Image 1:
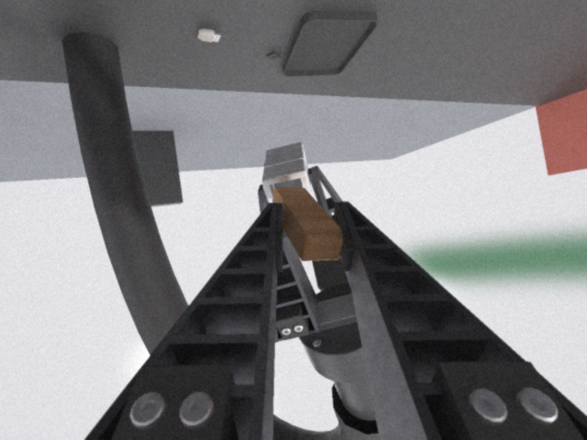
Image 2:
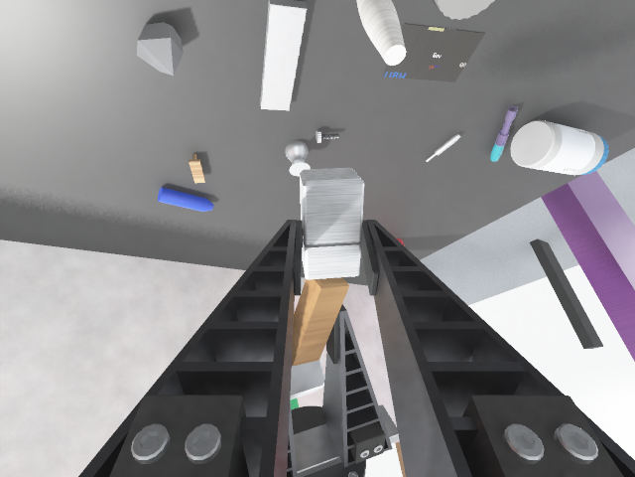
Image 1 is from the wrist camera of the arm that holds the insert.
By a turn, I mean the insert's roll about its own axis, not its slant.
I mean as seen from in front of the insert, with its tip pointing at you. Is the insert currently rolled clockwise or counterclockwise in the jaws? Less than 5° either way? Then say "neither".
Counterclockwise
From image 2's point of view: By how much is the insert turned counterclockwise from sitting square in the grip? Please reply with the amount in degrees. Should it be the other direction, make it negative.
10
